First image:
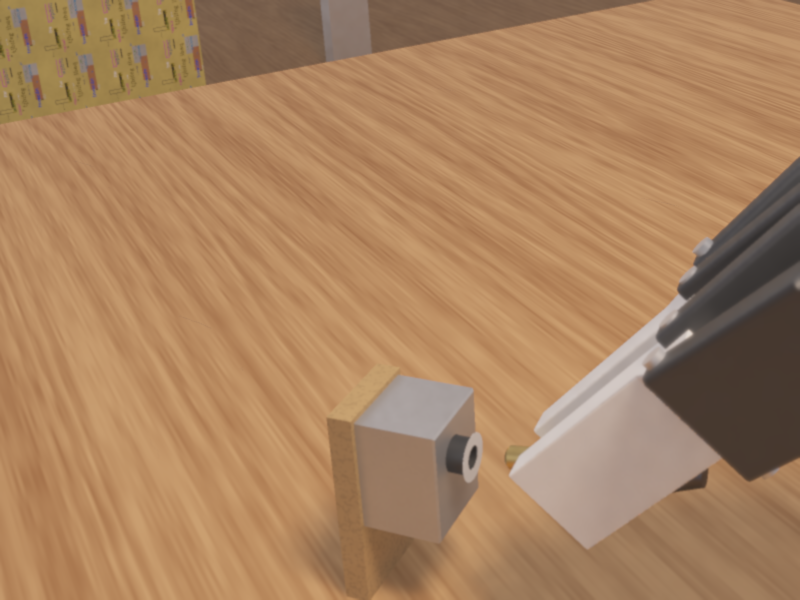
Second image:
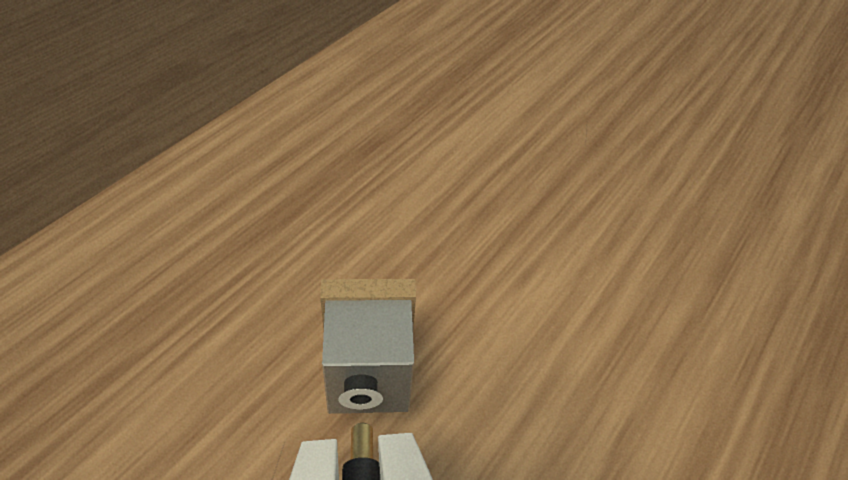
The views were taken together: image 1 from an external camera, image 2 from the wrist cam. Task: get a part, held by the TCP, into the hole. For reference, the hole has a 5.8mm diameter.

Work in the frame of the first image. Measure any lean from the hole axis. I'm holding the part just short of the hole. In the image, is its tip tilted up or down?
Down

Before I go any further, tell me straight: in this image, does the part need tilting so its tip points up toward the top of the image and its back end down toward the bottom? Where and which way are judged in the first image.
Yes

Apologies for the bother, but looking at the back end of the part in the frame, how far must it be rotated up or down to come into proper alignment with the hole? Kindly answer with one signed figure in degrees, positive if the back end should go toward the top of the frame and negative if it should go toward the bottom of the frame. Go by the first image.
-6°

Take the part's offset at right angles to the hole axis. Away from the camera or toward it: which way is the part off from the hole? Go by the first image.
toward

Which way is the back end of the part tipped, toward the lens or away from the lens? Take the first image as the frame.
Toward the lens

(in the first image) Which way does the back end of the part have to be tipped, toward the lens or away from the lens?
Away from the lens

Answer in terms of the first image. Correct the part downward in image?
Yes

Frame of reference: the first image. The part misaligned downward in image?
No
